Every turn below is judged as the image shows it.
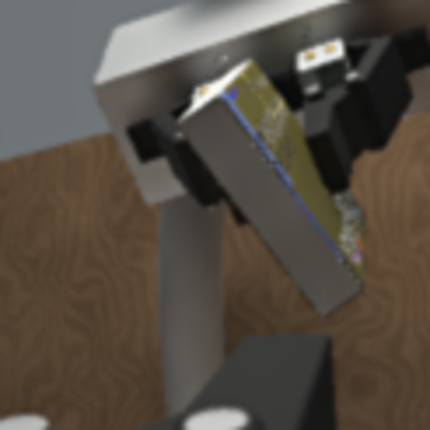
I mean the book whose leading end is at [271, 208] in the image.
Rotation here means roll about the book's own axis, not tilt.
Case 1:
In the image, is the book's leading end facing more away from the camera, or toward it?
Toward
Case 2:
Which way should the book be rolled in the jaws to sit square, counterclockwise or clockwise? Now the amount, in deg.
Clockwise, 16.8 degrees
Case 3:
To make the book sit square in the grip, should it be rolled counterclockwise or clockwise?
Clockwise
